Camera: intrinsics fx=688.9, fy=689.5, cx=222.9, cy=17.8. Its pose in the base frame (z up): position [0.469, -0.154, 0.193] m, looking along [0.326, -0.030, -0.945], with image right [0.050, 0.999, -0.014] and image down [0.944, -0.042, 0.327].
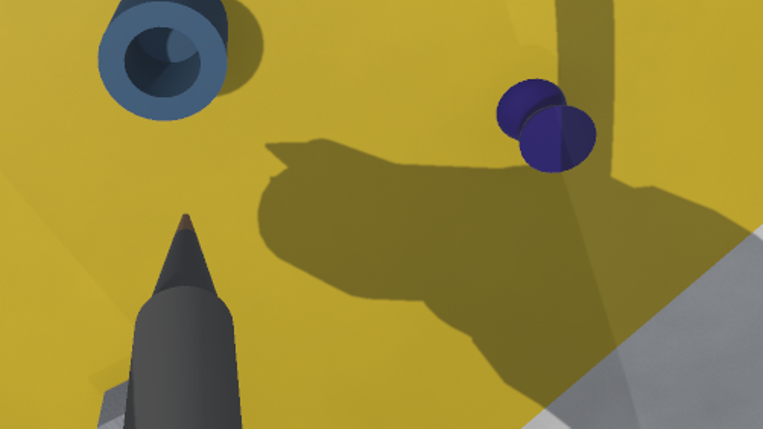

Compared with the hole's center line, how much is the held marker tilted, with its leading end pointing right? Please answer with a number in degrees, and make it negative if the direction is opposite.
-3
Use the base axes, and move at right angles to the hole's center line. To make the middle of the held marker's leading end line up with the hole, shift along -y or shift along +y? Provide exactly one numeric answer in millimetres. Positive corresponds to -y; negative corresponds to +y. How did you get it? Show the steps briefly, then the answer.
Move right ≈ -11.9 mm, along [0.22, 0.98, 0.00]
Move to the far side ≈ -24.7 mm, along [0.98, -0.22, 0.00]
y: -11.9 × 0.98 + -24.7 × -0.22 = -6.2 mm
Answer: 6.2
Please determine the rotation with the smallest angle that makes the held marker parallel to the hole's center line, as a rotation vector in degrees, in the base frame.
[4, 3, 0]
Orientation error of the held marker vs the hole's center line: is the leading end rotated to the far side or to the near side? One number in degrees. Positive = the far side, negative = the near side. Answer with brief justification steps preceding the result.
If it were straight, the held marker would be seen about 35° from end-on
It's seen about 32° from end-on
Its tail end leans 35 - 32 = 3° to the near side, so its leading end points to the far side
Answer: 3
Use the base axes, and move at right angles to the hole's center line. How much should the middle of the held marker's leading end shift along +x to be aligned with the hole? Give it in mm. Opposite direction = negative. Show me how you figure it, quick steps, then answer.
Move right ≈ -11.9 mm, along [0.22, 0.98, 0.00]
Move to the far side ≈ -24.7 mm, along [0.98, -0.22, 0.00]
x: -11.9 × 0.22 + -24.7 × 0.98 = -26.8 mm
Answer: -26.8
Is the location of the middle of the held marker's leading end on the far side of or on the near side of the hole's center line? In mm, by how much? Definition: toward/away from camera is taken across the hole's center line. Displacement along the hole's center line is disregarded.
24.7 mm to the far side
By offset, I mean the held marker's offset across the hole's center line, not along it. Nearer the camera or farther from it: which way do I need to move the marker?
Nearer the camera.
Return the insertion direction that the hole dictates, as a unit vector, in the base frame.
[0.00, 0.00, -1.00]
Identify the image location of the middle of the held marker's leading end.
(185, 216)
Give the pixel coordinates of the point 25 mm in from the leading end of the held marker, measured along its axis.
(184, 286)
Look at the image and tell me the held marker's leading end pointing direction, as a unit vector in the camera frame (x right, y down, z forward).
[-0.05, -0.27, 0.96]
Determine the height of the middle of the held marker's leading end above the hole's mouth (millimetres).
29.1
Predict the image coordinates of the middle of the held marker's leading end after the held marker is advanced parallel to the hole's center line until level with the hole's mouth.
(192, 152)
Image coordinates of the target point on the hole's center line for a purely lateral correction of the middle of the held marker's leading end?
(149, 114)
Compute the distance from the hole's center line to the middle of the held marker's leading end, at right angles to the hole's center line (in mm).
27.5
